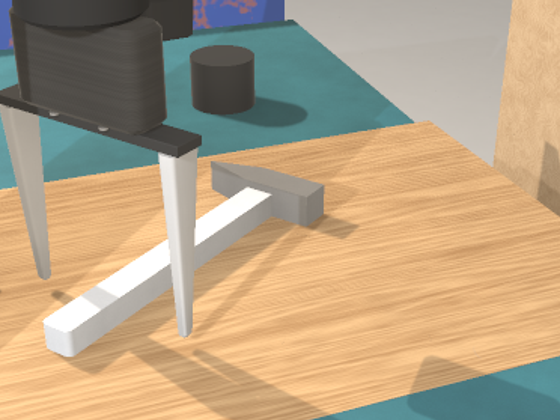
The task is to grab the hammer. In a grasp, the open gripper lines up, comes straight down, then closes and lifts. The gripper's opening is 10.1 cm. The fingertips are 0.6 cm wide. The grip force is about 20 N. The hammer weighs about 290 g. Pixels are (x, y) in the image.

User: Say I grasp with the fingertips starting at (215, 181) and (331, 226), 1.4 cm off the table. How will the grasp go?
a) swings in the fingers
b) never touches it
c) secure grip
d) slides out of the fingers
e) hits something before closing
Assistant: c
